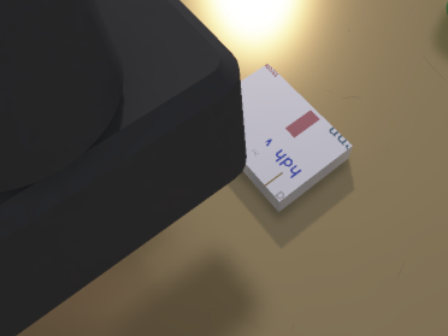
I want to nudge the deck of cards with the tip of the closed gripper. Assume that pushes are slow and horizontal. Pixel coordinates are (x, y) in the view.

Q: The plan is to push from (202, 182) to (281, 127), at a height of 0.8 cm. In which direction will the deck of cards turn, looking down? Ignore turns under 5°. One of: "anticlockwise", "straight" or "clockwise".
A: straight
